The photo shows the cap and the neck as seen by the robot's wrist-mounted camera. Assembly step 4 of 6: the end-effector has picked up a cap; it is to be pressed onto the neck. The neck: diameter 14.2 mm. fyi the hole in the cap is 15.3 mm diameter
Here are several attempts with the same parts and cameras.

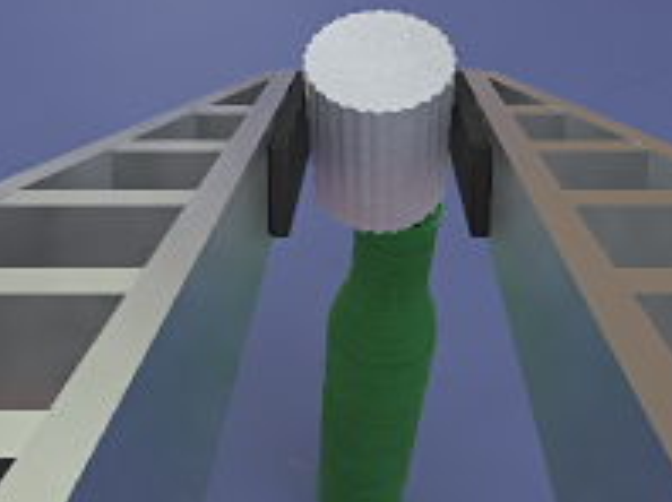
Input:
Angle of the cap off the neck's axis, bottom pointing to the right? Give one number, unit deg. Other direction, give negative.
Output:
+4

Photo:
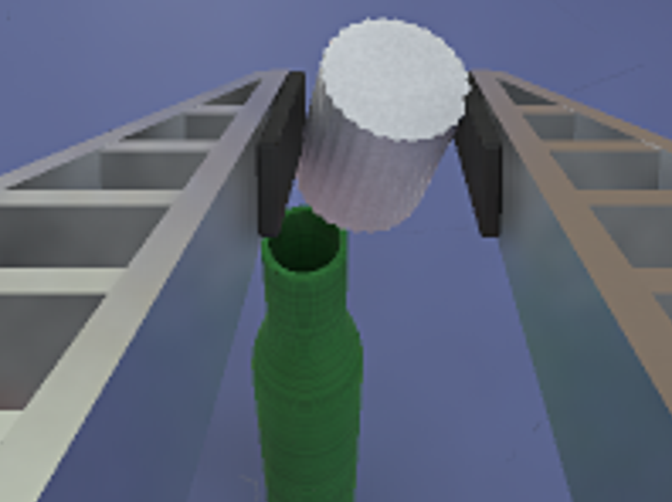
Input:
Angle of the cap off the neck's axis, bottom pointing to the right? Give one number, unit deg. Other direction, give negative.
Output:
-10

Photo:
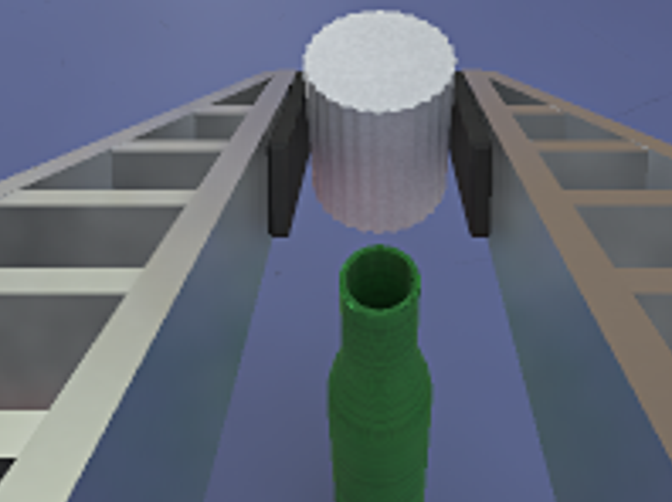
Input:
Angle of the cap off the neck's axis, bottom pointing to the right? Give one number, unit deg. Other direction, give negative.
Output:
0

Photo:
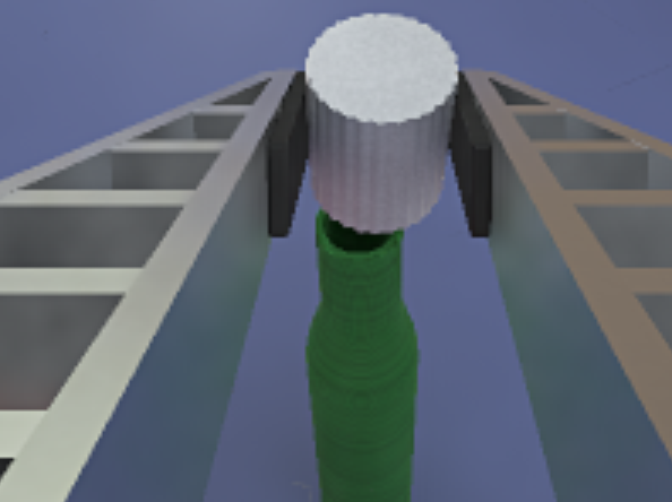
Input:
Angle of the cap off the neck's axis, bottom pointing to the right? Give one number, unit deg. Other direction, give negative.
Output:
-2

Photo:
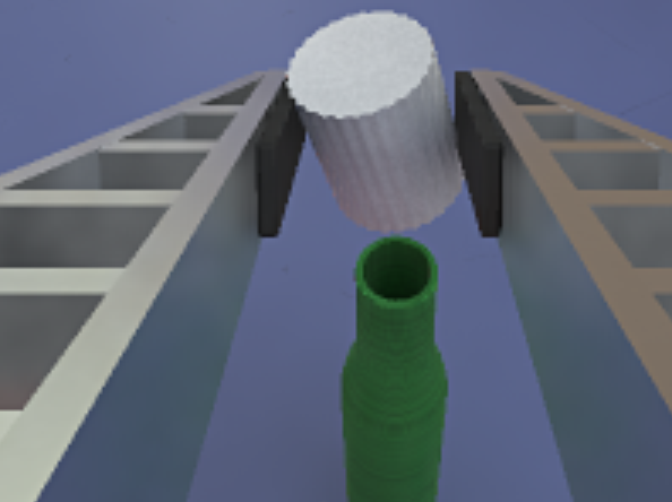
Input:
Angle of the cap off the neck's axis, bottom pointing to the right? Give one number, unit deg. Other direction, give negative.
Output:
+14

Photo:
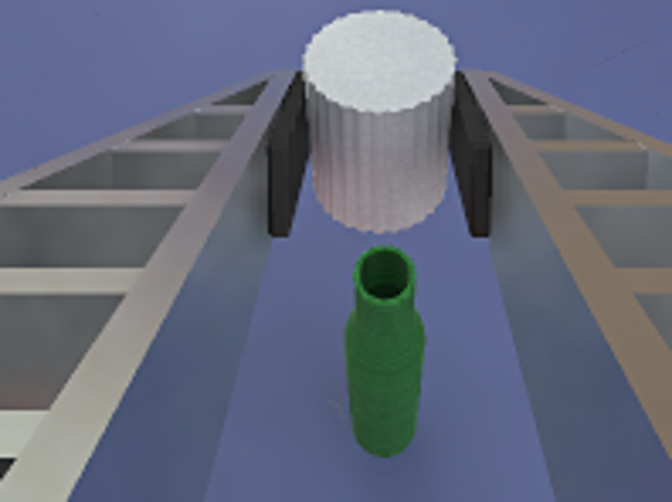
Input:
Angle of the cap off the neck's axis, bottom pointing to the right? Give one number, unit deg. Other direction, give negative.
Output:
0

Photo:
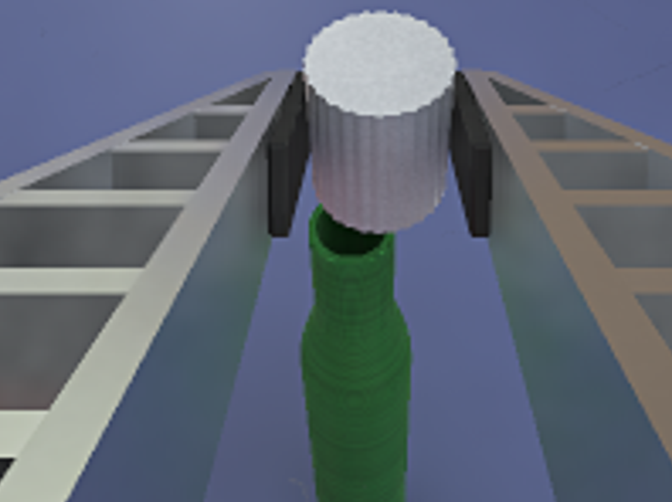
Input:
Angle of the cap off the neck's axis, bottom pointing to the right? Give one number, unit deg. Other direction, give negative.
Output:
0

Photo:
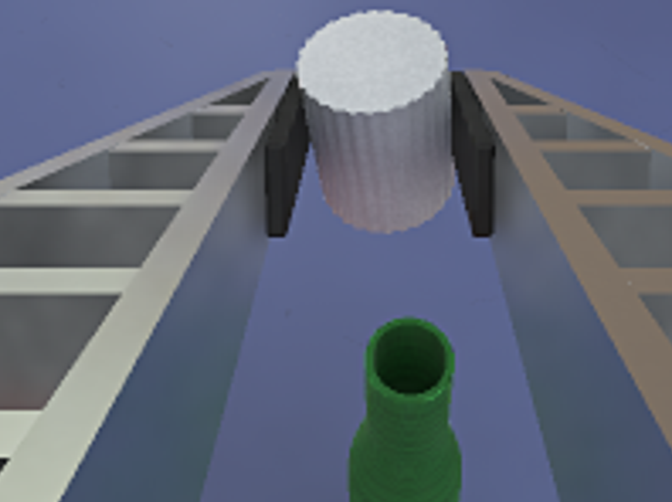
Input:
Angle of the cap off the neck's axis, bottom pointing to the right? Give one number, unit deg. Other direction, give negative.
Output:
+6
